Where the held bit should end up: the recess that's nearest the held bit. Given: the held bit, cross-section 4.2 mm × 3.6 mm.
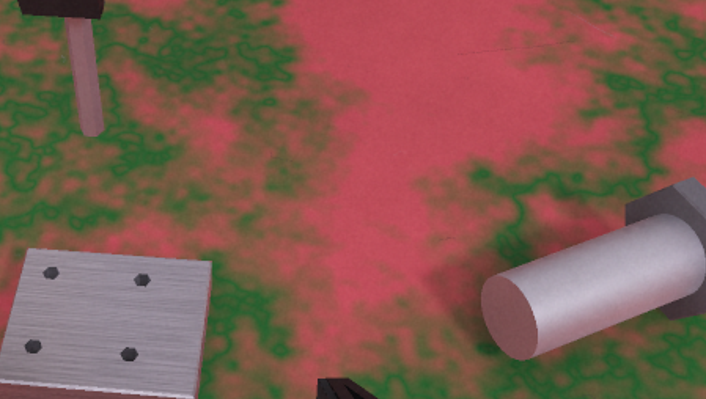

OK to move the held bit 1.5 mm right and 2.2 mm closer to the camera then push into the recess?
No. That move goes the wrong way. Move the held bit 1.5 mm right and 2.2 mm farther from the camera. Then guide it straight in.
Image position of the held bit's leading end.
(92, 130)
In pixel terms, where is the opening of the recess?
(129, 354)
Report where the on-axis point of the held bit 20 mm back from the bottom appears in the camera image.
(79, 32)
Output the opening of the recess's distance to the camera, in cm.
22.5 cm
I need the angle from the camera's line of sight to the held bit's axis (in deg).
48°
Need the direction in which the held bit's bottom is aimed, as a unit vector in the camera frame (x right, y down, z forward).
[0.02, 0.55, 0.83]
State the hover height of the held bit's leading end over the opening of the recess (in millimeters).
73.1 mm
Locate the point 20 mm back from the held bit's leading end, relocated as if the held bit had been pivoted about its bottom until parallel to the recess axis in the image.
(79, 32)
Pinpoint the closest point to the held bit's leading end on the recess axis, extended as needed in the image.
(100, 120)
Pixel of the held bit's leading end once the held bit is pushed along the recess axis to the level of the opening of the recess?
(123, 362)
